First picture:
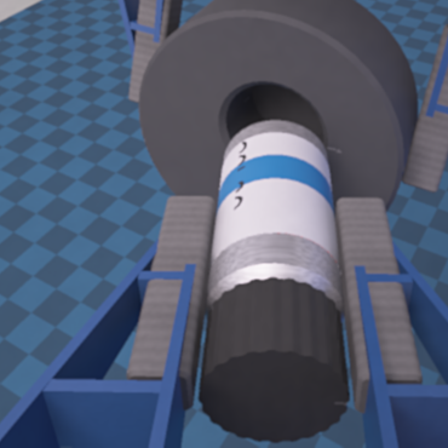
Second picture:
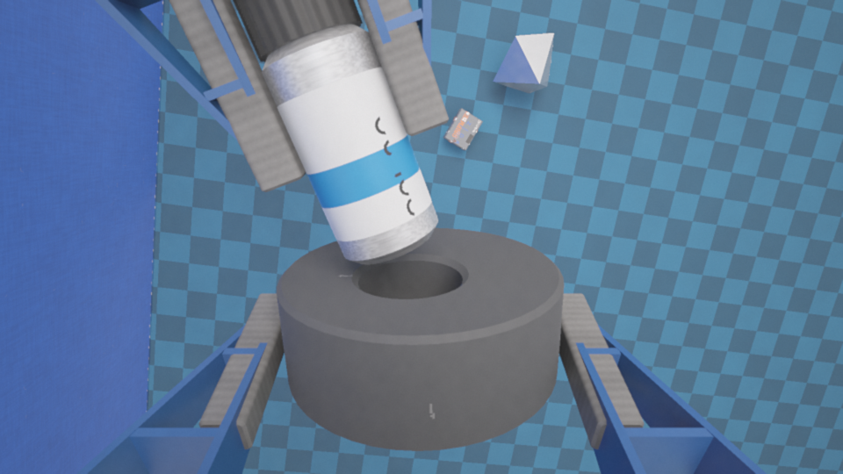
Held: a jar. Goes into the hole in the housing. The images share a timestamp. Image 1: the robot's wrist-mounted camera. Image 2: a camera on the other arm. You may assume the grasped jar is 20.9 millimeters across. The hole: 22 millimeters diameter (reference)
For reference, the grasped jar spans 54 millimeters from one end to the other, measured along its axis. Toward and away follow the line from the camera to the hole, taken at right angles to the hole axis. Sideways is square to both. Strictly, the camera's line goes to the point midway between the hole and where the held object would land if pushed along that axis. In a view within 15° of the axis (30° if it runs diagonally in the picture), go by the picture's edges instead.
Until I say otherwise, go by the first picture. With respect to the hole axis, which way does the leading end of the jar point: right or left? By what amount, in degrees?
17.2 deg left

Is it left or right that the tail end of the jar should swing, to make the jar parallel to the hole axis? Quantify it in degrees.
17.2 deg left

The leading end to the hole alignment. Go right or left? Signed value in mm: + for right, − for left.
-3.5
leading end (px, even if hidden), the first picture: (275, 158)
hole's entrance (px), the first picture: (271, 133)
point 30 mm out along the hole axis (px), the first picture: (214, 221)
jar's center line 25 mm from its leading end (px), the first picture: (275, 244)
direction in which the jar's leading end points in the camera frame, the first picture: [0.02, -0.53, 0.85]
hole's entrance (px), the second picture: (410, 273)
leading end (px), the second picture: (394, 244)
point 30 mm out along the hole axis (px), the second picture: (405, 127)
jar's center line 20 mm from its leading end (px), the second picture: (357, 154)
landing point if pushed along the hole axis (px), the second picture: (395, 271)
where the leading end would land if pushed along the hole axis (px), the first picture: (285, 143)

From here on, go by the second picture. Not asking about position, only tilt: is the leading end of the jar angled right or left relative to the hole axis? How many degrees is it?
18.6 deg right

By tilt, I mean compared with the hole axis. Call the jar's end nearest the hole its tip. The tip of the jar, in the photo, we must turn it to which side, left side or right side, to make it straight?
left
